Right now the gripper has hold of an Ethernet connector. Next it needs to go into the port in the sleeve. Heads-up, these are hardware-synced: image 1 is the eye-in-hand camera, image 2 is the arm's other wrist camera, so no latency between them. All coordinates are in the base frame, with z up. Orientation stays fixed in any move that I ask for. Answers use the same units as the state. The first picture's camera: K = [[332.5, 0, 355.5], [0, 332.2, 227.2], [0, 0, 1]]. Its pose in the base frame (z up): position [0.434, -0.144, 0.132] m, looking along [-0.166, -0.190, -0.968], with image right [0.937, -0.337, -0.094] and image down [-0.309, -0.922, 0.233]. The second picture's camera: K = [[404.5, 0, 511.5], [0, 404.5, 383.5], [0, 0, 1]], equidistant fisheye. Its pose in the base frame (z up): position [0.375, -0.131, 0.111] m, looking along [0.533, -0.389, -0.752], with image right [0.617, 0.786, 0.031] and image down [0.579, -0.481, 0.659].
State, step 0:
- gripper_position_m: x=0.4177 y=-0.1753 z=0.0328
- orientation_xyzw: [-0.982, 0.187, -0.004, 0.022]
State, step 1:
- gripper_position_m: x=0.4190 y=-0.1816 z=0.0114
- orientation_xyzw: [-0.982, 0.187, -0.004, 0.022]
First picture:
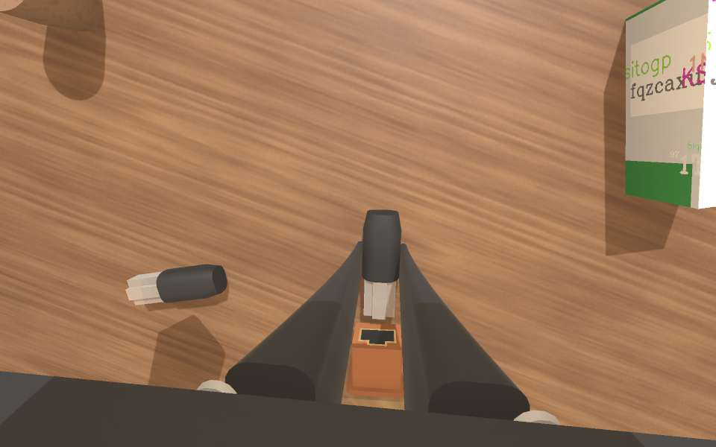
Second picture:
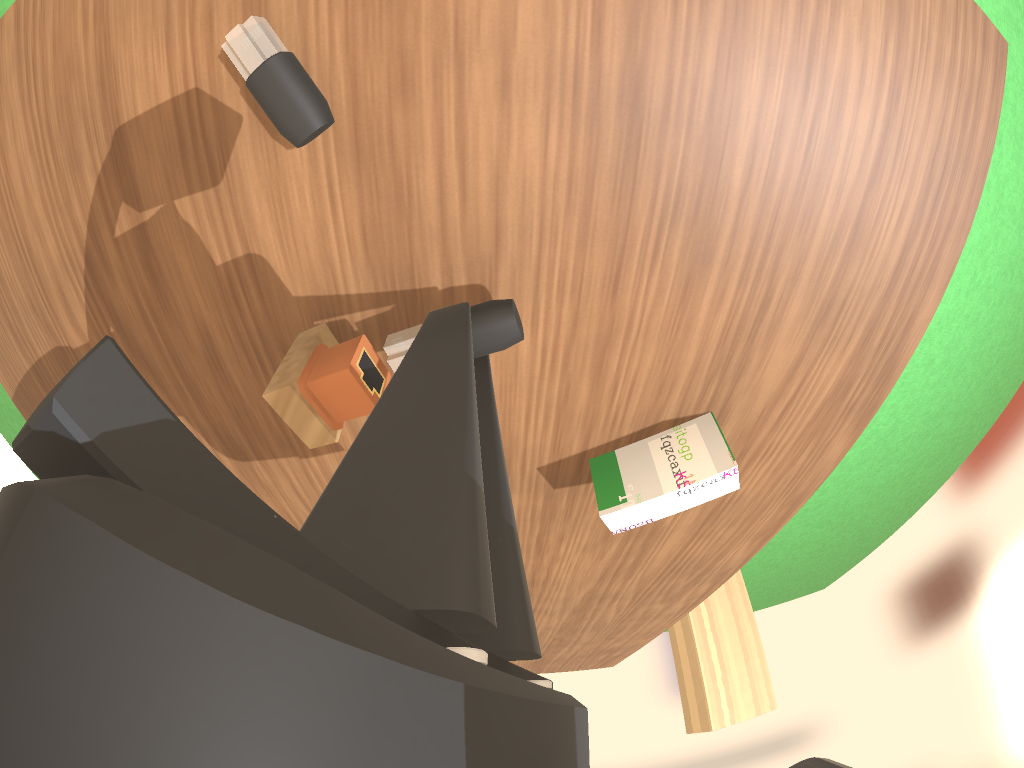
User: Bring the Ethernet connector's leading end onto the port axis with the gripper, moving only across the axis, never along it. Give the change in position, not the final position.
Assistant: x=-0.0004 y=0.0001 z=0.0055
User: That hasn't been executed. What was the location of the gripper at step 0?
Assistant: x=0.4177 y=-0.1753 z=0.0328
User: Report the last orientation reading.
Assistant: [-0.982, 0.187, -0.004, 0.022]
